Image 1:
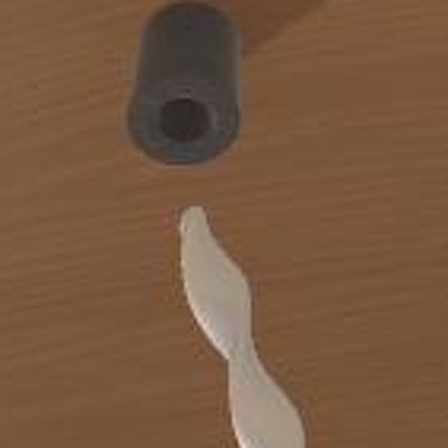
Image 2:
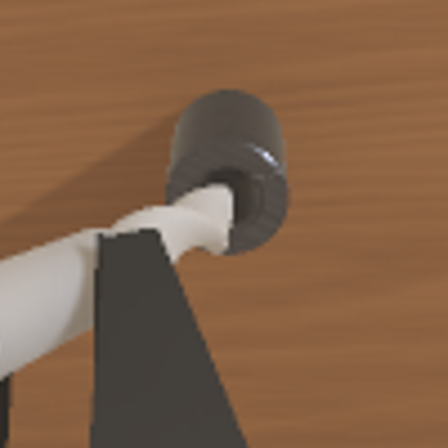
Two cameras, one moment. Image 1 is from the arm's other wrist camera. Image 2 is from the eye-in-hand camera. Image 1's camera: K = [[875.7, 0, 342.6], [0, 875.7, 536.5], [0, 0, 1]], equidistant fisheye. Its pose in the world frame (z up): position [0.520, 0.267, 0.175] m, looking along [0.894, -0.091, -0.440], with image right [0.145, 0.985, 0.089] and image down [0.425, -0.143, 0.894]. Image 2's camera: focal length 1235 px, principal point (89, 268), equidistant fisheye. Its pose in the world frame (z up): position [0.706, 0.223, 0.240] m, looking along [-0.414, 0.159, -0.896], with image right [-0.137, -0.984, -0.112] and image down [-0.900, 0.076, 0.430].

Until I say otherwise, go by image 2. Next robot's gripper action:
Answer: Tilt the grasped workpiece's tail end 15° to the right and 15° further from the camera, pivoting on its leading end. Move the grasped workpiece 1.6 mm to the right and 6.2 mm further from the camera. Then slide it straight in.
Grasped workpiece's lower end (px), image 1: (192, 223)
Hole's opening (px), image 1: (183, 124)
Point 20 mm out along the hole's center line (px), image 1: (179, 188)
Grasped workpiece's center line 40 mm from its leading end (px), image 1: (262, 411)
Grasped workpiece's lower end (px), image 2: (217, 218)
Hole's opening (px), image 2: (226, 199)
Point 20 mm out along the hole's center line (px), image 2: (225, 244)
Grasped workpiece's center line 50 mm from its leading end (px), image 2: (107, 268)
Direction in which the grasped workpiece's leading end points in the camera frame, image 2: [0.37, -0.17, 0.91]
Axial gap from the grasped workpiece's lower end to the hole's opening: 23.2 mm
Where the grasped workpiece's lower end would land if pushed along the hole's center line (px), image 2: (219, 167)
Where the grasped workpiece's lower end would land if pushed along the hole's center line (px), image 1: (195, 147)
